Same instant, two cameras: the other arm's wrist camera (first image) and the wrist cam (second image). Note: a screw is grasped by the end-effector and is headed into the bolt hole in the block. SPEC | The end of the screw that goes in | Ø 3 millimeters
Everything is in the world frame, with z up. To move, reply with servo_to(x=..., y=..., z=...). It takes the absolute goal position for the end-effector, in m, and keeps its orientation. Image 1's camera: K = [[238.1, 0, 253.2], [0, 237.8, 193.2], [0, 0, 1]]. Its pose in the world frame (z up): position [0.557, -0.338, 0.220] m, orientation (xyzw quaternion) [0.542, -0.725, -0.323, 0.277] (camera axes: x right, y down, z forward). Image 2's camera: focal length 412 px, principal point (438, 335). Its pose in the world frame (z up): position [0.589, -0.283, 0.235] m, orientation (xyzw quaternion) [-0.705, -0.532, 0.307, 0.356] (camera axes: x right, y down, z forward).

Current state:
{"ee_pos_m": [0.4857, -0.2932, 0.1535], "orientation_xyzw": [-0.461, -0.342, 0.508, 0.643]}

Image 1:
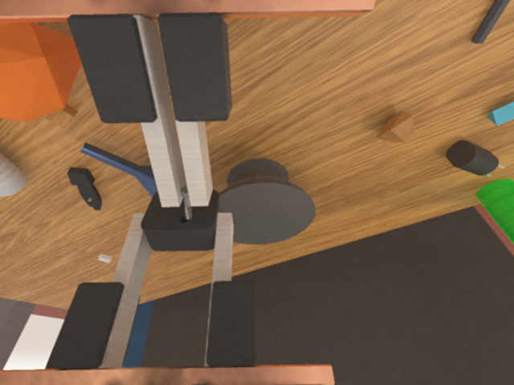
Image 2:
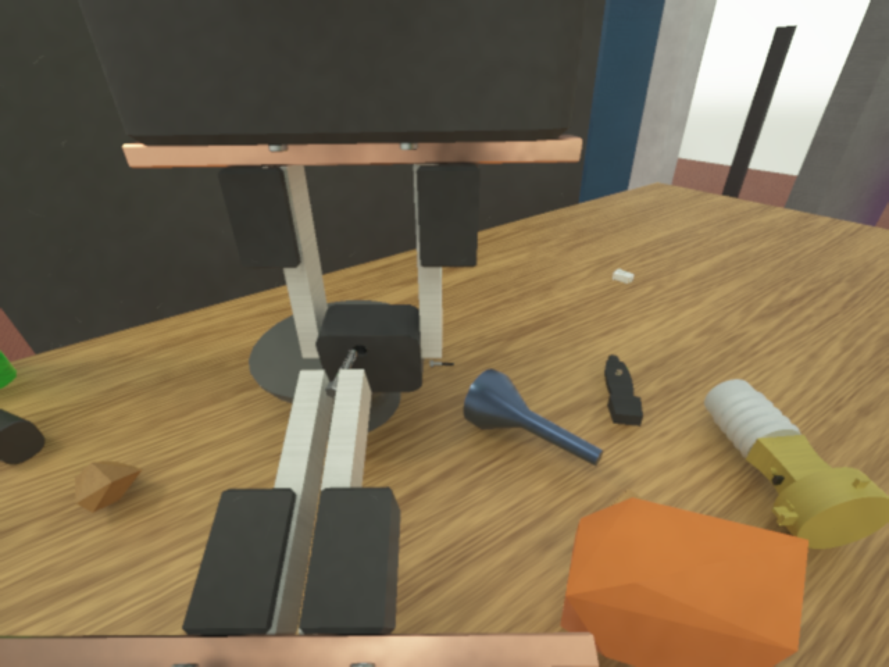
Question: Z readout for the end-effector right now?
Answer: 0.1535
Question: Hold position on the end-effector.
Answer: servo_to(x=0.4857, y=-0.2932, z=0.1535)
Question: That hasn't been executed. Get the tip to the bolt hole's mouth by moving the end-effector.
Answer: servo_to(x=0.4852, y=-0.2907, z=0.1534)
